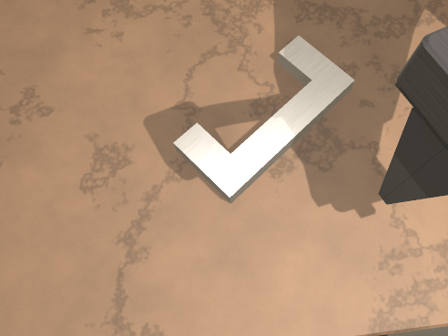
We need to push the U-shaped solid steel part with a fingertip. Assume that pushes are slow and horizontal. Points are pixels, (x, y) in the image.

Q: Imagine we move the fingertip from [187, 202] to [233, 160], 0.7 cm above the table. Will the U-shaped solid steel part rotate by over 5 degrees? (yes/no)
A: no
